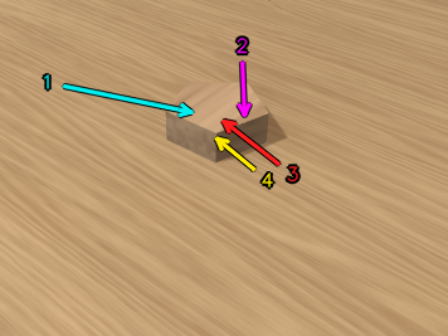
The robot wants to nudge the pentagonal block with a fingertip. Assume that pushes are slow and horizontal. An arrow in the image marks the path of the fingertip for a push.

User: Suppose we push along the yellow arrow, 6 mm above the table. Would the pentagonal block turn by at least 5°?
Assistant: Yes
